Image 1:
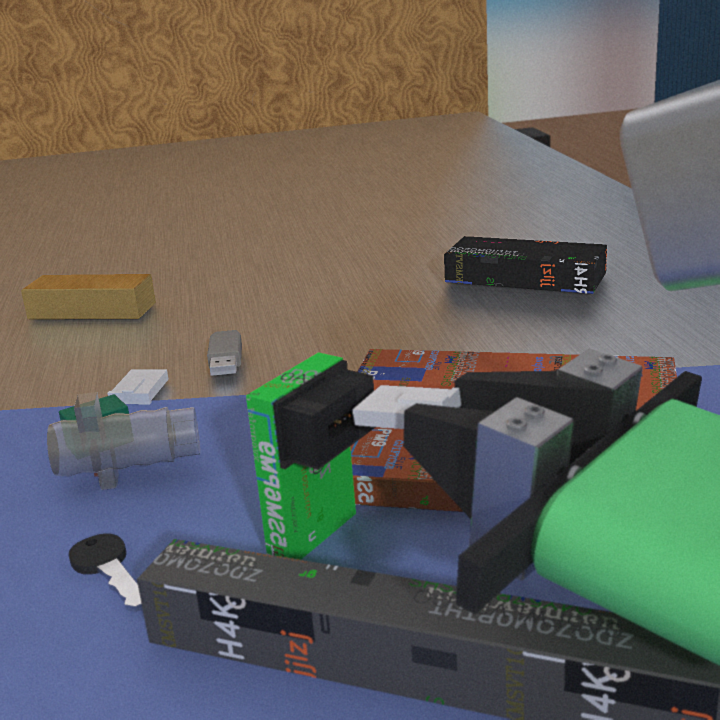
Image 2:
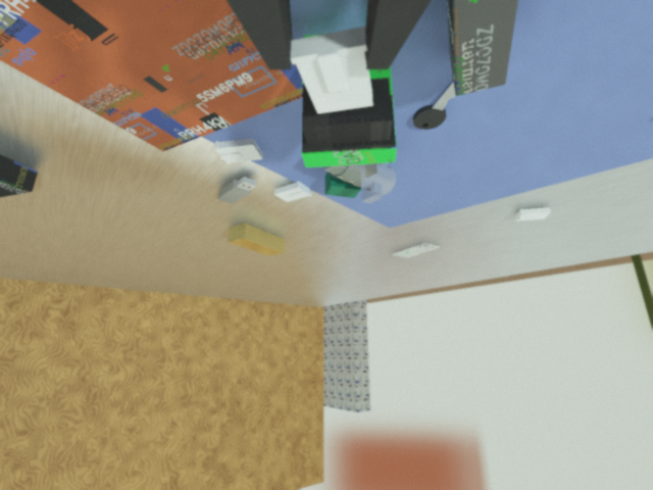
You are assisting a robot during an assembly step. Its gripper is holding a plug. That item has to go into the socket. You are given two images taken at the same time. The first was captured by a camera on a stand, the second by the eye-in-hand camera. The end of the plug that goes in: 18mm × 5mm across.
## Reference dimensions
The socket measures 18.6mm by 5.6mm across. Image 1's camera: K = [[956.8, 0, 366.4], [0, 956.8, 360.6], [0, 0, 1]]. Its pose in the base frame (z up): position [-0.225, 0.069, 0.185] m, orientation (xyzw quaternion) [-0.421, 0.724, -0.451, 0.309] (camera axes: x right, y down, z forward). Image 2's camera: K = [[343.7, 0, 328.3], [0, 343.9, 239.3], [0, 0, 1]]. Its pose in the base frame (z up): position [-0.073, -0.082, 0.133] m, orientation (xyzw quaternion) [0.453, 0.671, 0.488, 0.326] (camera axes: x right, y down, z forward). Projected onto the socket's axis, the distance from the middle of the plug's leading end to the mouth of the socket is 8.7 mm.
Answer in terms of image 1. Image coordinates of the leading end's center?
(367, 404)

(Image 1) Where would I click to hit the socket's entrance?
(346, 421)

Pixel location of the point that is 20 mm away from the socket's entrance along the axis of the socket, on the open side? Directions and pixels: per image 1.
(400, 435)

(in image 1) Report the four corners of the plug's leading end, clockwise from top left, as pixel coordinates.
(351, 409), (380, 385), (382, 399), (354, 424)

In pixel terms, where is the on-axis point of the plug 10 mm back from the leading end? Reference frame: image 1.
(396, 406)

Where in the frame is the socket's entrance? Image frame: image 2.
(345, 101)

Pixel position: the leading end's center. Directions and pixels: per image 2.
(344, 103)

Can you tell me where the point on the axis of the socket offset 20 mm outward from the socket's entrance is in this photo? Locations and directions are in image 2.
(342, 56)

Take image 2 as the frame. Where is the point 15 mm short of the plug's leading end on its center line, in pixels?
(335, 72)

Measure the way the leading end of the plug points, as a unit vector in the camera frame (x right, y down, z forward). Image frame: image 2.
[0.21, 0.20, 0.96]

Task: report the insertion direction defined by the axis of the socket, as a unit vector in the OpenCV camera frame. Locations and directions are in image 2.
[0.10, 0.31, 0.95]

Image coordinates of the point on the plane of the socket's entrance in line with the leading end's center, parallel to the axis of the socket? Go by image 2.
(346, 120)

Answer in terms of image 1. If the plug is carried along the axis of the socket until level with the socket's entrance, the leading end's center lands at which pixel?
(344, 398)

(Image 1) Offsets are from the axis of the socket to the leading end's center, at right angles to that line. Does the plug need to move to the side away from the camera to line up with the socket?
Yes

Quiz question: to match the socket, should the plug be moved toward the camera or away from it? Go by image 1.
Away from it

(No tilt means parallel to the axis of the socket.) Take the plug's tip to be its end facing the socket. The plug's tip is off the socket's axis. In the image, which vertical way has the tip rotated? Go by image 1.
Down

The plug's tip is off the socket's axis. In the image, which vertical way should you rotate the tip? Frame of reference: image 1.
Up

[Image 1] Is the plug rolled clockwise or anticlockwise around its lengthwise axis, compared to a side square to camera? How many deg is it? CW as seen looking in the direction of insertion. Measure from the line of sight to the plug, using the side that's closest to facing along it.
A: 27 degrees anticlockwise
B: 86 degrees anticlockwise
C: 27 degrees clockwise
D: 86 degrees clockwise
A

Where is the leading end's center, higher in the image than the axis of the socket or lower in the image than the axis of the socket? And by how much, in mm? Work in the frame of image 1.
7 mm higher

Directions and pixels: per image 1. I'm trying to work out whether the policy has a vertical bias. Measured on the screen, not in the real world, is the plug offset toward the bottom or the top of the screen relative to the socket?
Top

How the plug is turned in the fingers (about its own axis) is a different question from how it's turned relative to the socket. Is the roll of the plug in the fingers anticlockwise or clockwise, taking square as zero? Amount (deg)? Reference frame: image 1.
1 degree anticlockwise

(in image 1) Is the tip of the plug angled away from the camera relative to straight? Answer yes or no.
no

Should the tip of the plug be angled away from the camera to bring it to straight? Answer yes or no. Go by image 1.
yes

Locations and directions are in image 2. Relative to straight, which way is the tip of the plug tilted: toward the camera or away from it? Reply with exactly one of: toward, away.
away

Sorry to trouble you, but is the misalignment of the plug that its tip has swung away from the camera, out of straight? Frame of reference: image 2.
Yes
